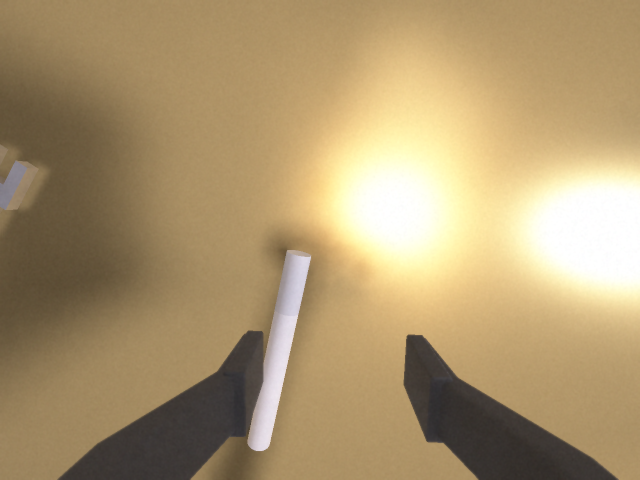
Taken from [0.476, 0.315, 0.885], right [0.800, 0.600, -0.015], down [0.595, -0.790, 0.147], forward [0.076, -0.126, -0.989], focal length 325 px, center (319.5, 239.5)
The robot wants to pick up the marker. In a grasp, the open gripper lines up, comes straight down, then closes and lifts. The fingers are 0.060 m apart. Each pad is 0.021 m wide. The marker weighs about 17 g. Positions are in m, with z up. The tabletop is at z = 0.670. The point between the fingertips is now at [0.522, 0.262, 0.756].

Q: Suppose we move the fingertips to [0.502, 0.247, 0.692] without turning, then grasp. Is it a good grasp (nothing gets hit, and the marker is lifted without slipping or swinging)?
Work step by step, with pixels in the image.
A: Open fingertips: [242, 304] and [339, 306]
Their height above the table: 0.022 m
Way in: clear.
Between the pads: nothing. They close 0.006 m short of it.
Answer: No
